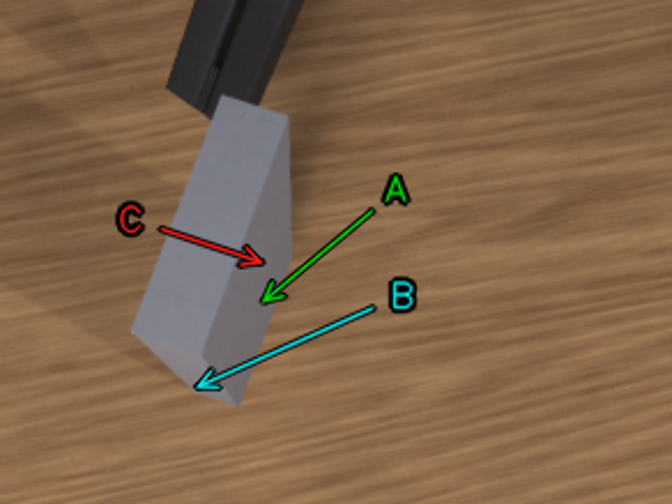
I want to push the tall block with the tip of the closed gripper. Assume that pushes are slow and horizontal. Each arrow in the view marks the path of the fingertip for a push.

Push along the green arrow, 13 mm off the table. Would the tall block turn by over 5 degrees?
Yes.
